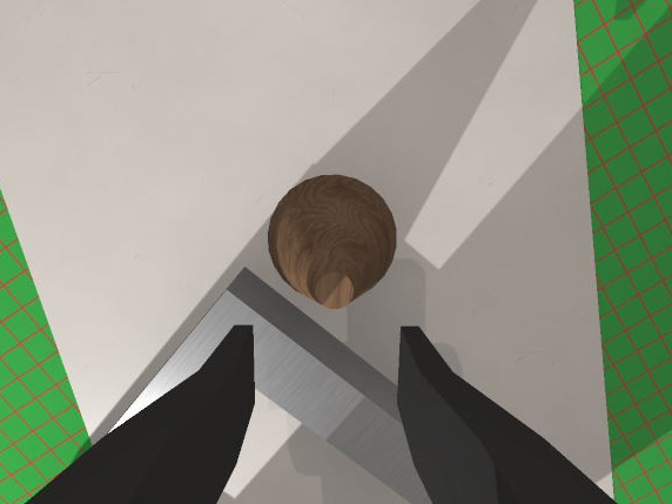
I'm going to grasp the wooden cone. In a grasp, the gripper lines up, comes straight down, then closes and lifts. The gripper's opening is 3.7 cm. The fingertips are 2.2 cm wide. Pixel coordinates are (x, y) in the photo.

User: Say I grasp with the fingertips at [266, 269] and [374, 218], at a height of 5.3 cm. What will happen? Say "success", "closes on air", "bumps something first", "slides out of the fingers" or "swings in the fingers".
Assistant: success
